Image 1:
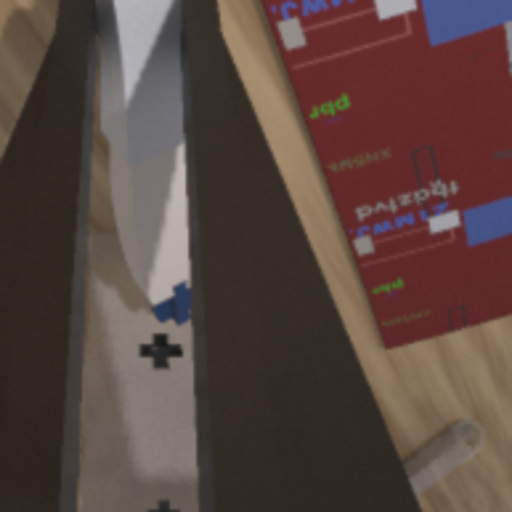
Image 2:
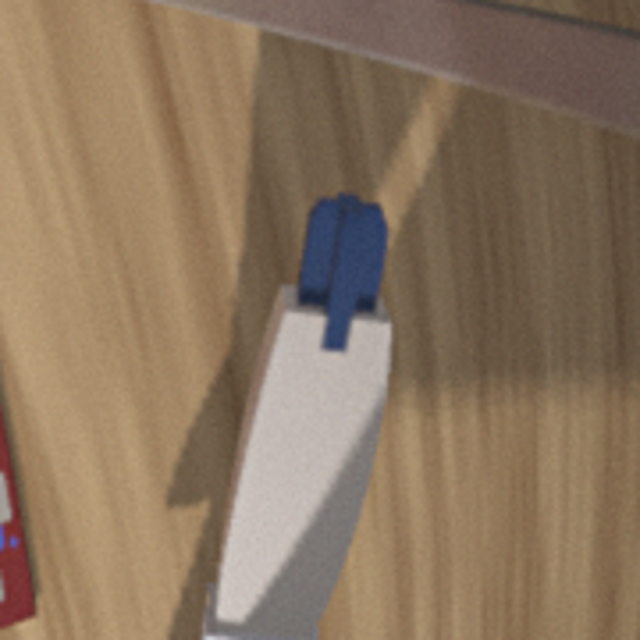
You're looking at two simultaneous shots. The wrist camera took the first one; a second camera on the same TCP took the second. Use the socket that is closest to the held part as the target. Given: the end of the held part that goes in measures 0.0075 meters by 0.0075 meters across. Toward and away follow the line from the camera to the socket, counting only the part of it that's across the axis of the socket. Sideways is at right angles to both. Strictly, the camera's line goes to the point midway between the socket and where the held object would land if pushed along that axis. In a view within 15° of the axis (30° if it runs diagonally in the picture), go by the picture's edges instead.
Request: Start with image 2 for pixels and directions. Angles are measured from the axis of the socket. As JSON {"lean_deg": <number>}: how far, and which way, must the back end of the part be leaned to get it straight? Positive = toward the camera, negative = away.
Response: {"lean_deg": 7}

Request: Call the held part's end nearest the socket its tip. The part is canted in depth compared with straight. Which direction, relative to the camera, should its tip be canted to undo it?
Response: Away from the camera

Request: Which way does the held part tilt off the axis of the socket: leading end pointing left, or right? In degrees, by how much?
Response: left, 2°

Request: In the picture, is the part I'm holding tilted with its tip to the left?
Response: Yes

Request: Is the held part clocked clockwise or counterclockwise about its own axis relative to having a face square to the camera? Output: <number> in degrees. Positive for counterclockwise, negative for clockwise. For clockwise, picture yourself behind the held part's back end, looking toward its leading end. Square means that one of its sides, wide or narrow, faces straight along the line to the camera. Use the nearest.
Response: -10

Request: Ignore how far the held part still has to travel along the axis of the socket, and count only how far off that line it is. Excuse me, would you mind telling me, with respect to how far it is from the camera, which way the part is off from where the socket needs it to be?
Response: Too near the camera

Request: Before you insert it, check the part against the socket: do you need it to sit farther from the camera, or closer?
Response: Farther

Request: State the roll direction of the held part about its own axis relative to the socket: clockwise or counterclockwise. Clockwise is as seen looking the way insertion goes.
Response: counterclockwise

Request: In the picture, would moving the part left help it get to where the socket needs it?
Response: No

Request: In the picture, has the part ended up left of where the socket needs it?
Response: Yes
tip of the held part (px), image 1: (174, 312)
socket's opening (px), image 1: (160, 351)
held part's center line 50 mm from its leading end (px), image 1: (149, 101)
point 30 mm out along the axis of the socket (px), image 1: (163, 262)
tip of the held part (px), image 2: (351, 203)
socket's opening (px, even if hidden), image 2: (392, 44)
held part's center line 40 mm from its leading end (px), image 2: (272, 581)
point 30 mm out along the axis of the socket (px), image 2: (334, 372)
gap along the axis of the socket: 14.2 mm
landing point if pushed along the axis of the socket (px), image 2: (375, 42)
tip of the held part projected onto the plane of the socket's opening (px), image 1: (172, 351)
